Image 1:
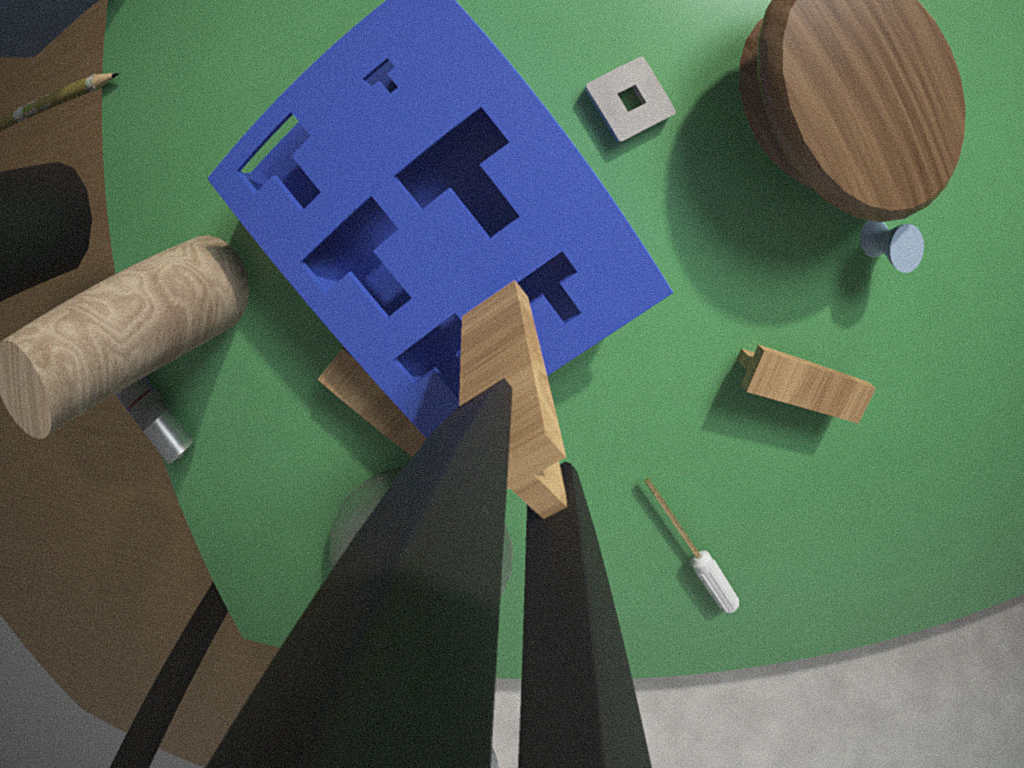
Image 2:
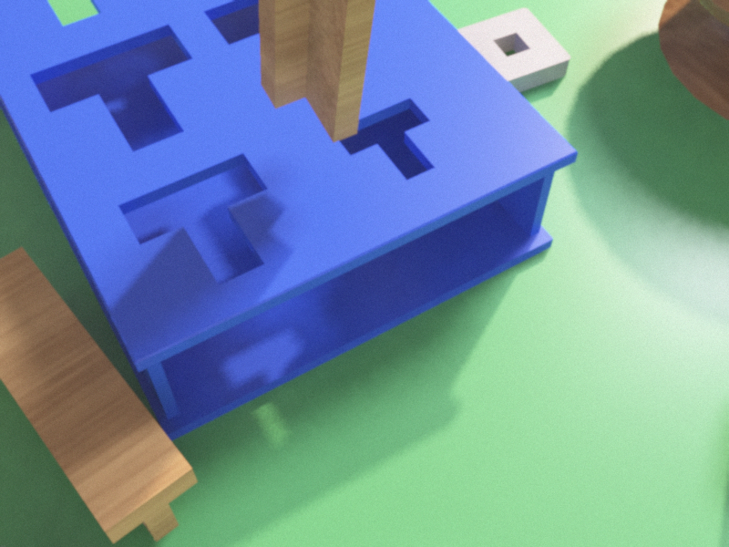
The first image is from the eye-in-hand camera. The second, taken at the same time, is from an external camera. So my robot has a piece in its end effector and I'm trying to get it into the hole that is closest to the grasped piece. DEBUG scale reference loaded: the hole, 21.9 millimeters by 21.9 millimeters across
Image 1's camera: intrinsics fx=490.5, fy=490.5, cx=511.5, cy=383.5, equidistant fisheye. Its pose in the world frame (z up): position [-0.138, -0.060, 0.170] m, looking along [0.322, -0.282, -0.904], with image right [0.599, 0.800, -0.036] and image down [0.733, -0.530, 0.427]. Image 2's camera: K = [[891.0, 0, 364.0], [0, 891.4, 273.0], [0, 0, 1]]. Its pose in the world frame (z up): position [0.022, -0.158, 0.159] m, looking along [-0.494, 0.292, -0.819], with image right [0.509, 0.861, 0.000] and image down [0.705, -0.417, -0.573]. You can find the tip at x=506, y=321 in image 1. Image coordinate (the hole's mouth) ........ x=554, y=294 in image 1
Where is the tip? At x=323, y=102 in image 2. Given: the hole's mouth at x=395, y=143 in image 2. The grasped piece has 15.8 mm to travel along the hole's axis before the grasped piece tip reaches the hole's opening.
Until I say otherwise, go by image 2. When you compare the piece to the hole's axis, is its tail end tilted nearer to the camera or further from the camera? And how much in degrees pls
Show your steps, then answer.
If it were straight, the piece would be seen about 46° from end-on
It's seen about 36° from end-on
Its tail end leans 46 - 36 = 10° nearer to the camera, so its tip points further from the camera
=> Nearer, 10°
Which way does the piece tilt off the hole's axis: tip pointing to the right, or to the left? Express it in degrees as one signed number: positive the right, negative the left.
-5
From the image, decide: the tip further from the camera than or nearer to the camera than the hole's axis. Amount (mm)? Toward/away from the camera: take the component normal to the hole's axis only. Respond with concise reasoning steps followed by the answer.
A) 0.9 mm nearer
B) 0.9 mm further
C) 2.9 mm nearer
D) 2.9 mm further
Image 2: tip at x=323, y=102, hole at x=395, y=143
Image 1: tip at x=506, y=321, hole at x=554, y=294
Let g be the gap along the axis, d the offset away from image 2's camera, and s the offset to the right in image 2
s ≈ -16.1 mm
In image 2 it looks 8.0 mm out along the axis: 0.69 g + 0.73 d + 0.04 s = 8.0
In image 1 it looks 5.6 mm out along the axis: 0.26 g - 0.96 d + 0.08 s = 5.6
Solving: g = 15.6 mm, d = -2.9 mm
=> C
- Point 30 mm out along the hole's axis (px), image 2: x=399, y=41
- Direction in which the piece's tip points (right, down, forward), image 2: [-0.09, 0.43, 0.90]
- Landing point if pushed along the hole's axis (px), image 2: x=325, y=153
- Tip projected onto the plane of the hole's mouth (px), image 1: x=508, y=307
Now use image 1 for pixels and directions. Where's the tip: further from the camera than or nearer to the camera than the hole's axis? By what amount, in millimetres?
Further, 4.5 mm
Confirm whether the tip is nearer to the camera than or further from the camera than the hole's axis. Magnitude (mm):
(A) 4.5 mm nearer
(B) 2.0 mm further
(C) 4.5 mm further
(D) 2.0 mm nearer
C
